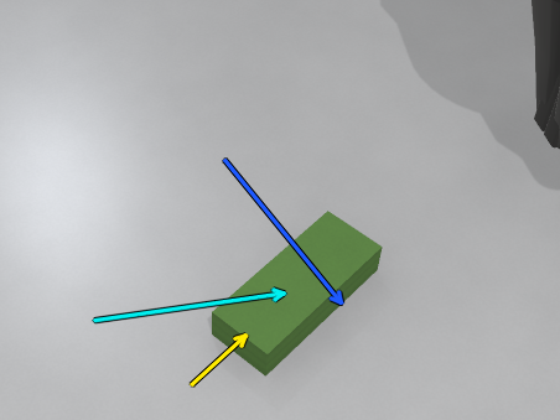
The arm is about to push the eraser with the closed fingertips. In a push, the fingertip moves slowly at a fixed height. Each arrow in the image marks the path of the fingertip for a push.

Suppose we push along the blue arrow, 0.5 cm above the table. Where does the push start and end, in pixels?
From [225, 160] to [341, 302]

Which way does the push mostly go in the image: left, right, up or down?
down

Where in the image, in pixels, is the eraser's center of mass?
[298, 290]

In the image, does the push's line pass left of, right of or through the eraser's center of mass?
Right of it

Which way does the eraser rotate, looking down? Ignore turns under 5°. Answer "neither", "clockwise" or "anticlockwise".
clockwise
